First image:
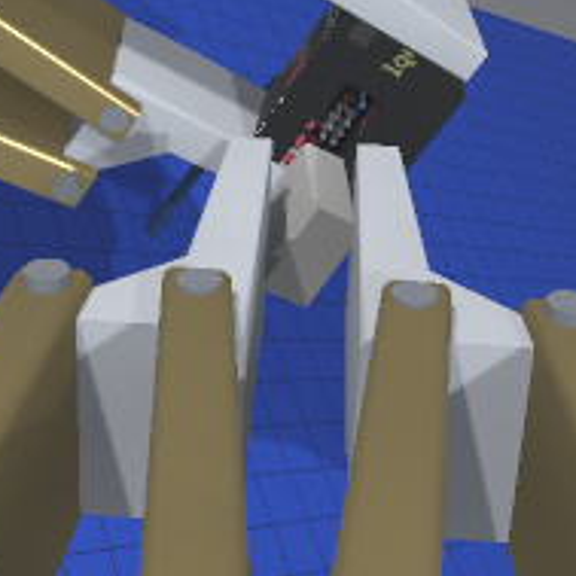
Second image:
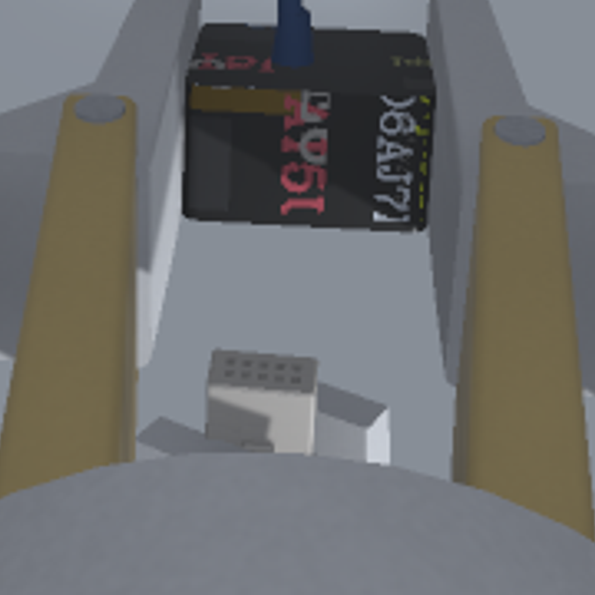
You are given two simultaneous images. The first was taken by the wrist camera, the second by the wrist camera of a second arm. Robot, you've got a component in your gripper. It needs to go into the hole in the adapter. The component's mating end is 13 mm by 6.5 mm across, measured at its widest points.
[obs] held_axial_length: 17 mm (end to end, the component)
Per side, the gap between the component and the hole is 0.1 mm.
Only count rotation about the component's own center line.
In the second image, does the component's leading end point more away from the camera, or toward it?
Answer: toward

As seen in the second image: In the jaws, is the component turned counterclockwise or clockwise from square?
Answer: counterclockwise
